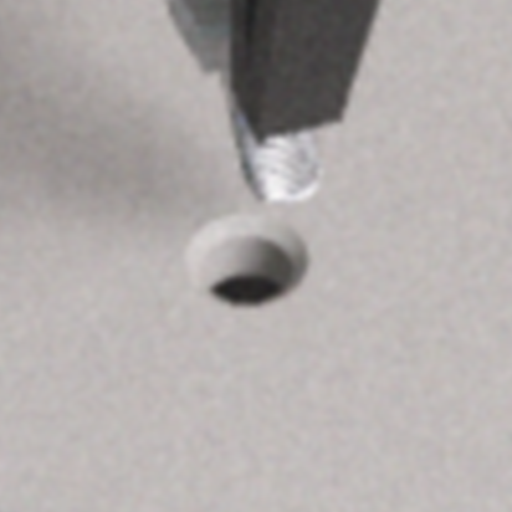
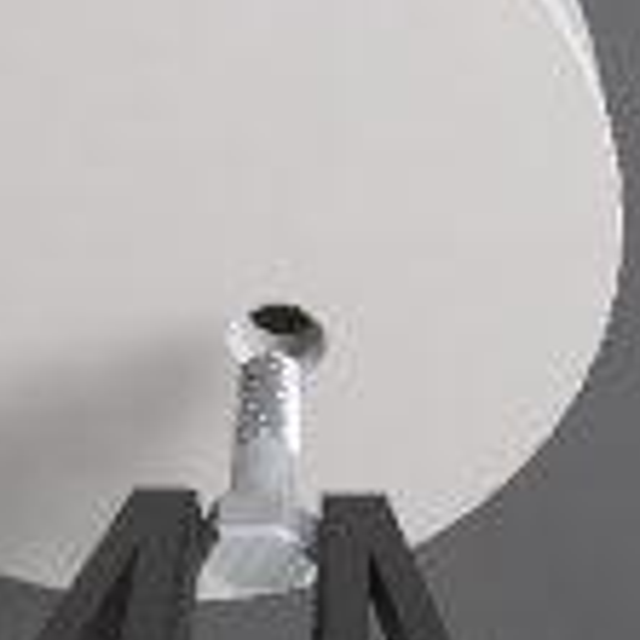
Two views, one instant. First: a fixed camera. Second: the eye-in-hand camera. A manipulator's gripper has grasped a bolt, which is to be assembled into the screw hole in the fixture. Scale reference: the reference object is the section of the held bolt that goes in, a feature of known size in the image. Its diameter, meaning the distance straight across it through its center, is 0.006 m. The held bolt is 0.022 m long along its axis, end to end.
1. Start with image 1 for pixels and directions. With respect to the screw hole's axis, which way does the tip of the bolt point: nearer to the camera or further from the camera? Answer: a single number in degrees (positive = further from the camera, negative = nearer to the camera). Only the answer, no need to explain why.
3.9

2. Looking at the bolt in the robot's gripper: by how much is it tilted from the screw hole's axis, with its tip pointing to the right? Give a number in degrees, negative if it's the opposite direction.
9.8

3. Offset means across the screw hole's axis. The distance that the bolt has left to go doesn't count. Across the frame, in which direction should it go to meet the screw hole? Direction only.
left

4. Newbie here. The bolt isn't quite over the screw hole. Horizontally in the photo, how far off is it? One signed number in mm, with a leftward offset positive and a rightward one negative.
-2.7 mm

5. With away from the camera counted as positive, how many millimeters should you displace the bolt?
-0.9 mm

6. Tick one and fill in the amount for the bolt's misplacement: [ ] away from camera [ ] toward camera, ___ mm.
Away from camera, 0.9 mm
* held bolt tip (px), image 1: (284, 176)
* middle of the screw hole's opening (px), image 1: (247, 259)
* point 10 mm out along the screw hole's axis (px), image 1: (248, 171)
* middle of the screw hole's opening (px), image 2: (277, 341)
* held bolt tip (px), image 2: (270, 372)
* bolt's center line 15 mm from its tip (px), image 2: (262, 500)
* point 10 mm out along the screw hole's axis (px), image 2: (270, 405)
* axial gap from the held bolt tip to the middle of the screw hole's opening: 8.5 mm
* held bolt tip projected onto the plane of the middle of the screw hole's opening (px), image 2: (276, 318)
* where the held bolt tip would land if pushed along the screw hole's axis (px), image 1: (281, 250)

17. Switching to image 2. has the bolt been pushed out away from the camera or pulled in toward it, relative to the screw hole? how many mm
pulled in toward the camera, 2.8 mm

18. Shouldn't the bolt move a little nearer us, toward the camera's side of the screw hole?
No
